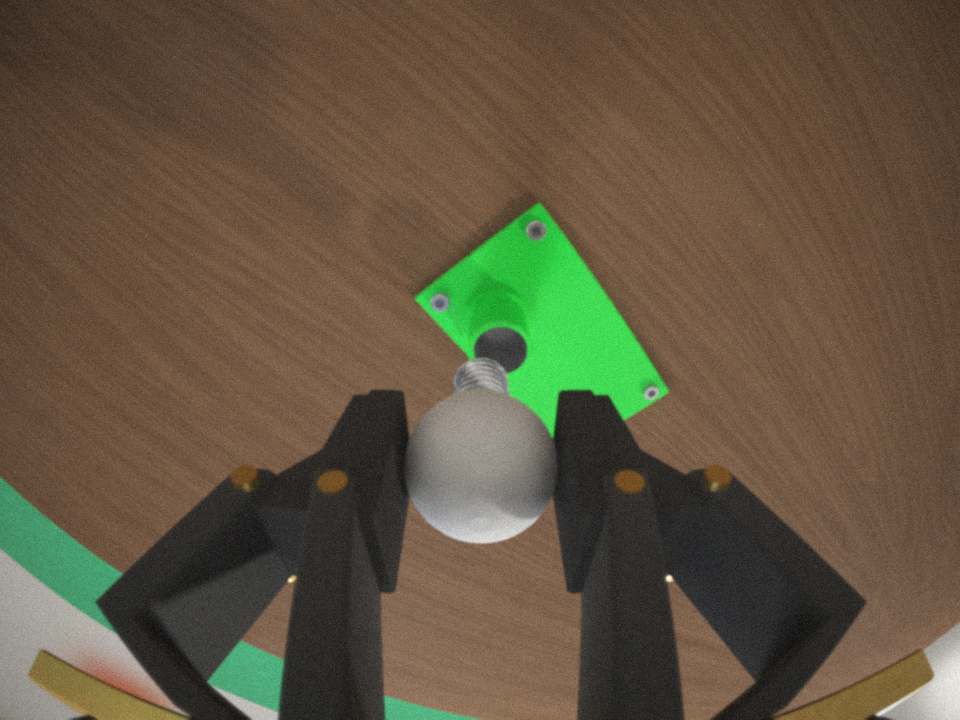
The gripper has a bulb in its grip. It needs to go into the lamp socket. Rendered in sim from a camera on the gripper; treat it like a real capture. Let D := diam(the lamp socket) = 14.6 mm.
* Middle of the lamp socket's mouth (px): (500, 351)
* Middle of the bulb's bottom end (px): (481, 379)
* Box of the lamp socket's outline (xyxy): [473, 326, 527, 374]
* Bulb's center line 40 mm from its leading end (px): (481, 496)
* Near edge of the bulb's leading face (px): (480, 357)
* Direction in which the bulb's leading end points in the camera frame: [0.00, -0.51, 0.86]
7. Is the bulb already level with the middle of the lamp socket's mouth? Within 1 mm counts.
No
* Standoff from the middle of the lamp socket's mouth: 0.8 cm
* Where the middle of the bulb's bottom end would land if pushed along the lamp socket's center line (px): (481, 364)
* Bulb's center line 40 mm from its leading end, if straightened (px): (481, 496)
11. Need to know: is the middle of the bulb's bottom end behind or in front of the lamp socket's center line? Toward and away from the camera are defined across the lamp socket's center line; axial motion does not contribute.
Behind
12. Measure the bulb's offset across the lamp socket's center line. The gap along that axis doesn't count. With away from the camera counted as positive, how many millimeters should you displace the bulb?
-4 mm
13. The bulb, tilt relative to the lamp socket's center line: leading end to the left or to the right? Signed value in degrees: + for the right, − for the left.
0
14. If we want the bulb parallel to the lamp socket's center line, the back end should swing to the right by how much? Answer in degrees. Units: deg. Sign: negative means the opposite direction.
0
